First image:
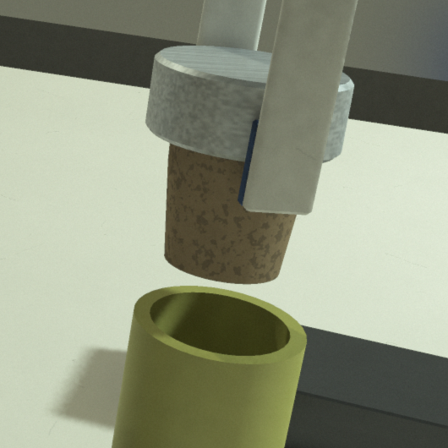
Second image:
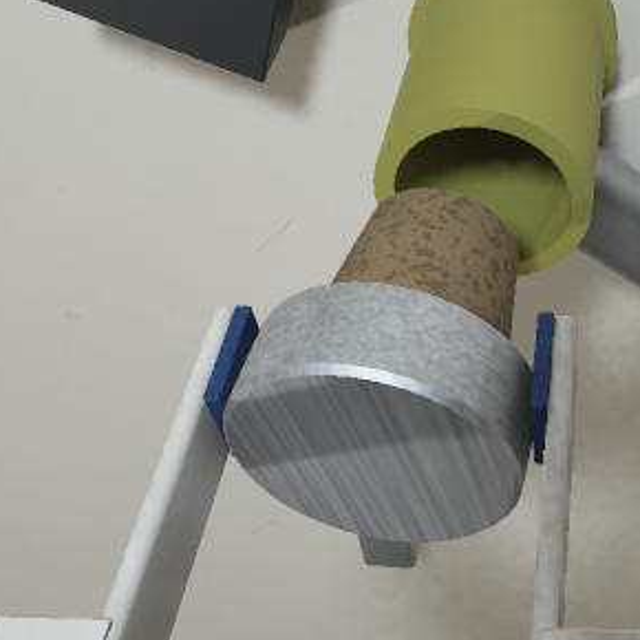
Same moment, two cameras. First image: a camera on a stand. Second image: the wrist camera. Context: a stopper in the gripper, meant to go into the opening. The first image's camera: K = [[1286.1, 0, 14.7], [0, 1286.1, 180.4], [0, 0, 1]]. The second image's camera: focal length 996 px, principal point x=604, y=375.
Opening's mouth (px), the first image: x=219, y=322
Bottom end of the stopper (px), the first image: x=221, y=263
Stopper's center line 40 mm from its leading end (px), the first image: x=251, y=83
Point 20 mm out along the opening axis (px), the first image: x=235, y=237
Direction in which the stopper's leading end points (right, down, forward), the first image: [-0.11, 0.96, 0.27]
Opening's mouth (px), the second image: x=483, y=200
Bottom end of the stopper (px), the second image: x=443, y=247
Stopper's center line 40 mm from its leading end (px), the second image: x=379, y=444
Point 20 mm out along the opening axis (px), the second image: x=467, y=283
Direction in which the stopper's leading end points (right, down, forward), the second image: [0.12, -0.76, 0.63]
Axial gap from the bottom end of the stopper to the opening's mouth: 12 mm
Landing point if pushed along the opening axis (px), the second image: x=453, y=200
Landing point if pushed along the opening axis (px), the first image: x=212, y=312
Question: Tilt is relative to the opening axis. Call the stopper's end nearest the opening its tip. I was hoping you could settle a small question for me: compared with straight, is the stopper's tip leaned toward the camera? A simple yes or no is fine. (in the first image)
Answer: Yes
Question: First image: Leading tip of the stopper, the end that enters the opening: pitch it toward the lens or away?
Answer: Away
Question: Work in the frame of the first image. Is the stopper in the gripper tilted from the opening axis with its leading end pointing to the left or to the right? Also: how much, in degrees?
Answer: Right, 1 degree
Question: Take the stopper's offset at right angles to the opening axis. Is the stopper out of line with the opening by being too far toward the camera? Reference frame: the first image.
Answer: No
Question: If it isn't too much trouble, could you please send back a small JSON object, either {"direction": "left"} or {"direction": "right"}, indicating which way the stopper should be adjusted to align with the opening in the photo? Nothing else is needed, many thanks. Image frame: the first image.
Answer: {"direction": "right"}
